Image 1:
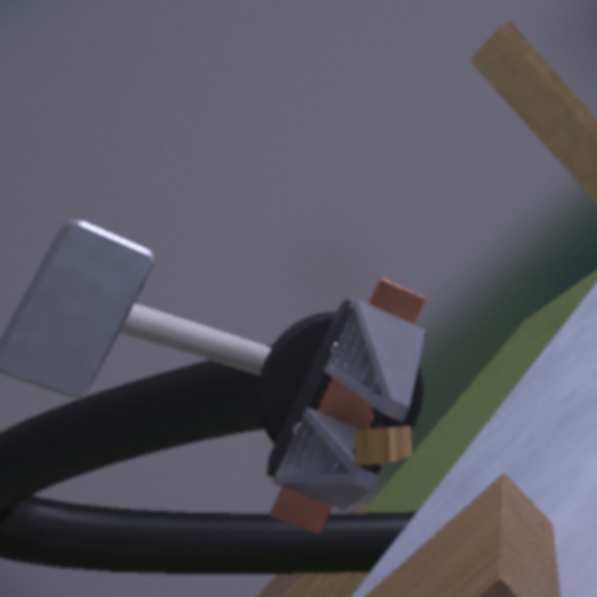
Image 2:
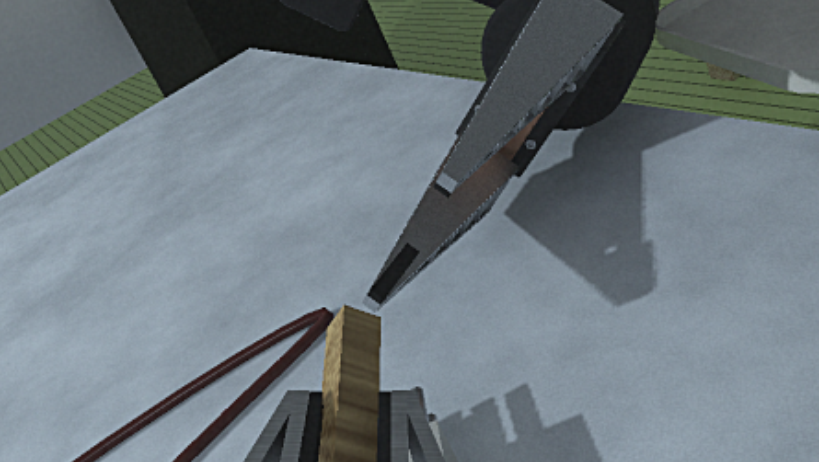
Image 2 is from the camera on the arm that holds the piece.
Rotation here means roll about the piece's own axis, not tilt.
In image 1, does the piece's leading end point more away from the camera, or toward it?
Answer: Toward

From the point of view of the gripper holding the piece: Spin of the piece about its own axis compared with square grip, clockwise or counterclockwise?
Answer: Clockwise
